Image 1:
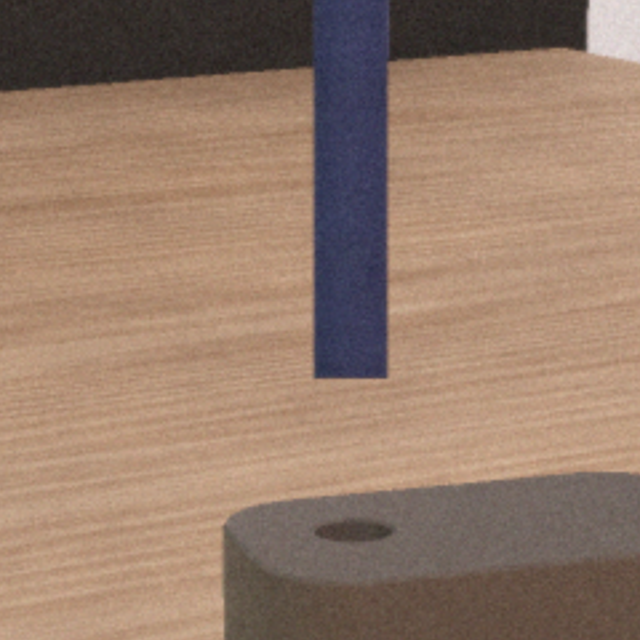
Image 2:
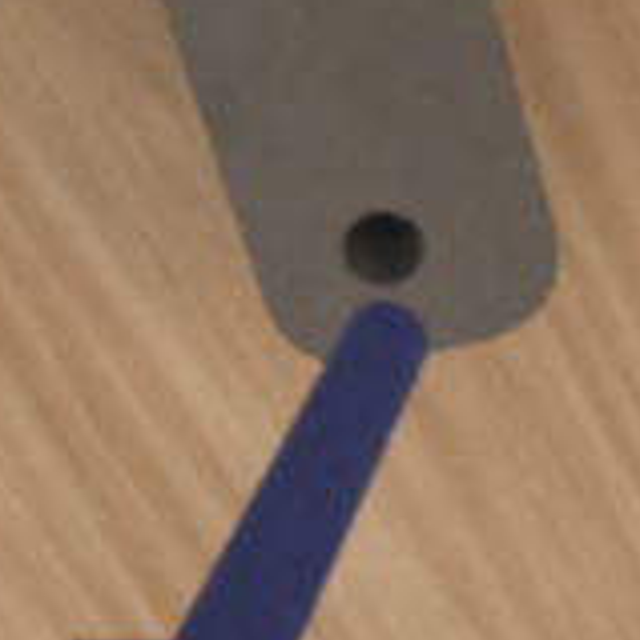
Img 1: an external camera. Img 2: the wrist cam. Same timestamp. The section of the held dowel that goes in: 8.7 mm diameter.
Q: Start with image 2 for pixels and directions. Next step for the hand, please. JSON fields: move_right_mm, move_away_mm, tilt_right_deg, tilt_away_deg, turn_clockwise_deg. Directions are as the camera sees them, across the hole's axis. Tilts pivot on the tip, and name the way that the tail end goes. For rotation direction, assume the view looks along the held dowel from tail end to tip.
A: {"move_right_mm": -0.1, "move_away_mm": -0.4, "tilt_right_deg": 15, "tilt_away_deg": 1, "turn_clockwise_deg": 0}

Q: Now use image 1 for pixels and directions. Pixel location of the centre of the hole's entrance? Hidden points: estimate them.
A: (353, 529)

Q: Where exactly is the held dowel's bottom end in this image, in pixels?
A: (350, 377)

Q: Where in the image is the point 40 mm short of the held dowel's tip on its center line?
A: (351, 29)

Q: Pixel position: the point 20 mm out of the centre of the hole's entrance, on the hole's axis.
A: (353, 363)

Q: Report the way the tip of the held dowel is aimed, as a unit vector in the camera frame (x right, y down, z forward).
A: [0.00, 1.00, 0.04]

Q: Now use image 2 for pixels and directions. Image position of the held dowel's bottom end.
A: (387, 339)

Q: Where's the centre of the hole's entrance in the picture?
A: (382, 250)

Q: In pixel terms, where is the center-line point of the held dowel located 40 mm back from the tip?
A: (264, 587)

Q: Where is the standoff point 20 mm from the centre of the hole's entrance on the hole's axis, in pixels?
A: (386, 344)

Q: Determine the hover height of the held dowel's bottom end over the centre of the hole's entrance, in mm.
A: 18.4 mm

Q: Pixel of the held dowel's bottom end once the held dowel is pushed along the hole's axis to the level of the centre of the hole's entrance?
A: (383, 253)

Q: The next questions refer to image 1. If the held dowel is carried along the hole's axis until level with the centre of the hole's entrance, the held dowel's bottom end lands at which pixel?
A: (350, 529)
